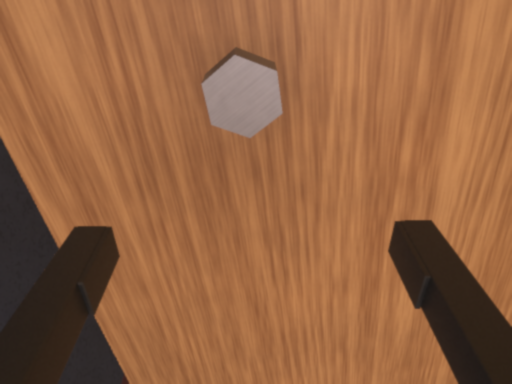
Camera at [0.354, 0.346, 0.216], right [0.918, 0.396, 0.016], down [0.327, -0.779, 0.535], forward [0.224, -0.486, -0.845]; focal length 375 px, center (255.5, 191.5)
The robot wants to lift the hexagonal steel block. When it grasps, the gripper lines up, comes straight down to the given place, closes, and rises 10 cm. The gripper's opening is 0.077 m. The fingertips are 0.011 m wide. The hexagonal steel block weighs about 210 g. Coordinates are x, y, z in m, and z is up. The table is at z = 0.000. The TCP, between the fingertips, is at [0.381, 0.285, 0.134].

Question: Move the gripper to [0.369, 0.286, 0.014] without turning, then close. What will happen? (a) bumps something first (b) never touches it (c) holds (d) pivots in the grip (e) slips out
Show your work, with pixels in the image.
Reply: Open fingertips: [160, 89] and [302, 87]
Their height above the table: 0.014 m
Way in: clear.
The fingers overlap it by 0.005 m from their tips.
Width at the pads: 0.041 m
Once gripped, the pads press on it head-on.
Weight: about 210 g
Center of mass: [243, 93], 0.005 m horizontally from the middle of where it's gripped
The pads can hold that.
Answer: c

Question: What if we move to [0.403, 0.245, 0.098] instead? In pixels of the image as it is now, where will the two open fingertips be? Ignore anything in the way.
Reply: [173, 268] and [352, 265]

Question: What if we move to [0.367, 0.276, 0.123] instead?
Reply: [73, 223] and [324, 219]
